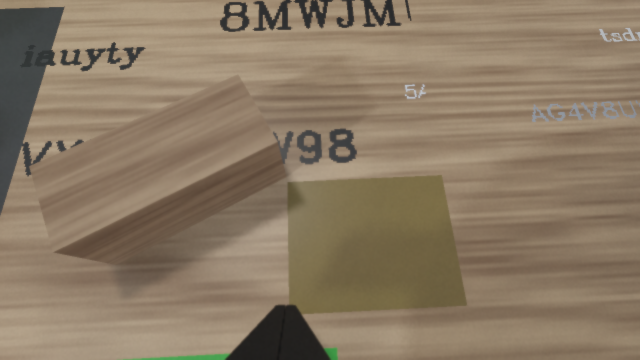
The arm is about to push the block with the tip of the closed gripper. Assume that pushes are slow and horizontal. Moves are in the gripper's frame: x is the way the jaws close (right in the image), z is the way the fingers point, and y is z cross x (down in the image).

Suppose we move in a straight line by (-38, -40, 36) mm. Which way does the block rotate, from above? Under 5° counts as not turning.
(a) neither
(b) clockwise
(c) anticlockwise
c
